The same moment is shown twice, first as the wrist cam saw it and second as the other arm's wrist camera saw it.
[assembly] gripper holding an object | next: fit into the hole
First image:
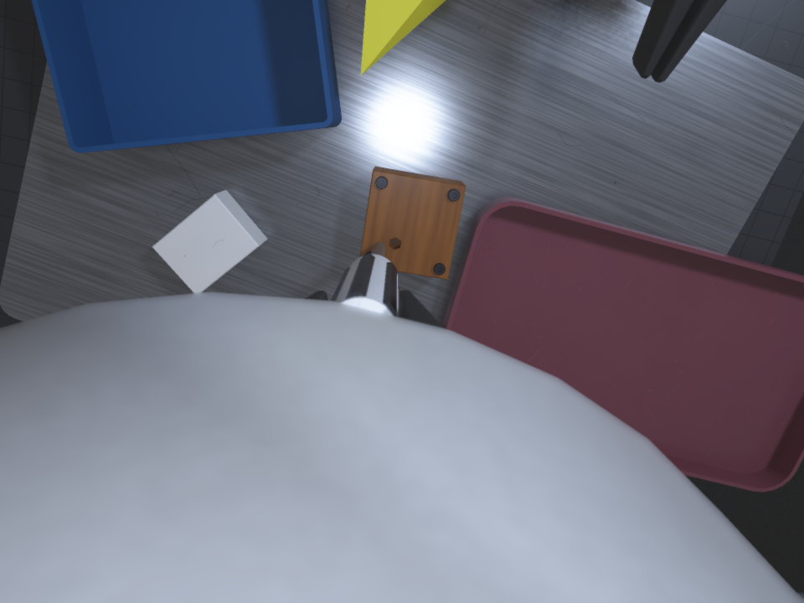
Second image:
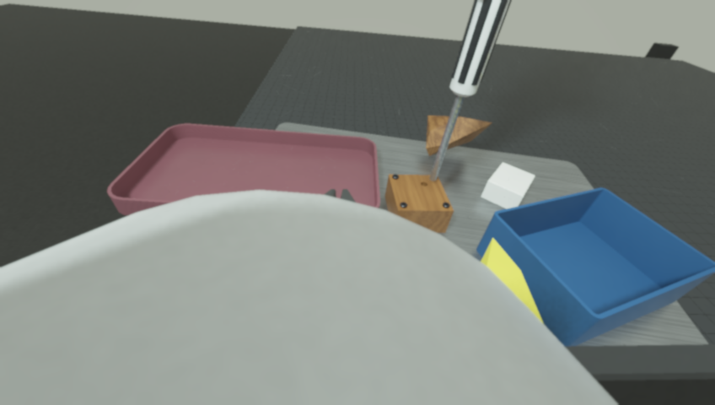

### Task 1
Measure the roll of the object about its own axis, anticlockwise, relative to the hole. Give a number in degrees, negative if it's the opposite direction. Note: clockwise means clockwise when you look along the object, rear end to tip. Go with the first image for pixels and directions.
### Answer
10
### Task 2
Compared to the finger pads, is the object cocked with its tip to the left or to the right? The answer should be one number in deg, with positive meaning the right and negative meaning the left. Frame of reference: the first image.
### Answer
0
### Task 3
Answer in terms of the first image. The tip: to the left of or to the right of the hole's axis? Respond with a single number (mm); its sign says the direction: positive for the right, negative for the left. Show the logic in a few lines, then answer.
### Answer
Tip at [379, 247], hole at [394, 243]
Gap along the axis ≈ 3.7 mm
Pushed straight in, it lands at [379, 245]
Its miss has a component of 15.5 px to the left
Scale that way ≈ 1.91 px/mm
Offset = 15.5 / 1.91 = 8.1 mm
Final answer: -8.1
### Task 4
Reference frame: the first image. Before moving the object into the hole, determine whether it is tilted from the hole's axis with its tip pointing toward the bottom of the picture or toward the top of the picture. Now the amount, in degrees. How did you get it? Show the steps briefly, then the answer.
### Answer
Tip at [379, 247]
50 mm back along its center line: [375, 263]
If it were straight, that would be at [374, 270]
The difference has a component of 6.9 px toward the top of the picture
At about 2.24 px/mm, that's 6.9 / 2.24 = 3.1 mm
Its rear end leans asin(3.1 / 50) = 4° that way, so its tip points toward the bottom of the picture
Final answer: down, 4 degrees
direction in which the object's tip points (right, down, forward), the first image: [-0.01, -0.24, 0.97]
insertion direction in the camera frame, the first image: [0.00, -0.29, 0.96]
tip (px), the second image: [432, 179]
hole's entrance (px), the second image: [424, 184]
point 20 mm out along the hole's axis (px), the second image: [429, 166]
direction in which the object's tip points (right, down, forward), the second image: [-0.09, 0.72, 0.69]
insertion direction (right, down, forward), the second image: [-0.08, 0.76, 0.65]
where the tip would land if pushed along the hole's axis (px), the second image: [431, 182]
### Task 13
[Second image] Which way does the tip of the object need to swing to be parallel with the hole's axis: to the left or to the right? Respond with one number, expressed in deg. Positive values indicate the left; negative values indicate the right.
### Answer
-2
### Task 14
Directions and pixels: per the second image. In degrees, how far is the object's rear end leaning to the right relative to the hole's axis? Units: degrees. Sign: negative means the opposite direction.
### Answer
2
